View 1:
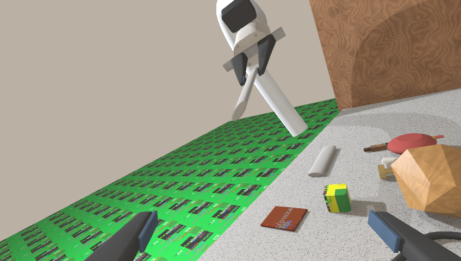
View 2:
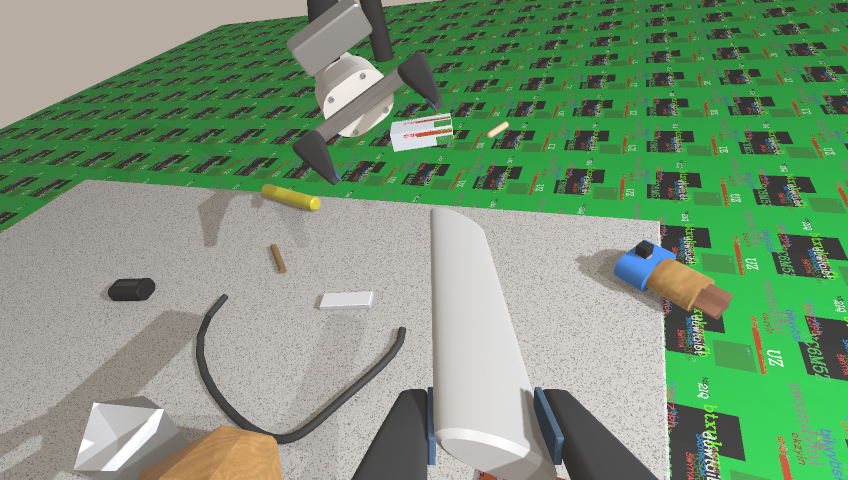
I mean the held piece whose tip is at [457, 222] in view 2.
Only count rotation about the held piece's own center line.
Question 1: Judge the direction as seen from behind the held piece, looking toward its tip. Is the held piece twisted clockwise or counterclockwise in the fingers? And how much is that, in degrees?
Clockwise, 28°
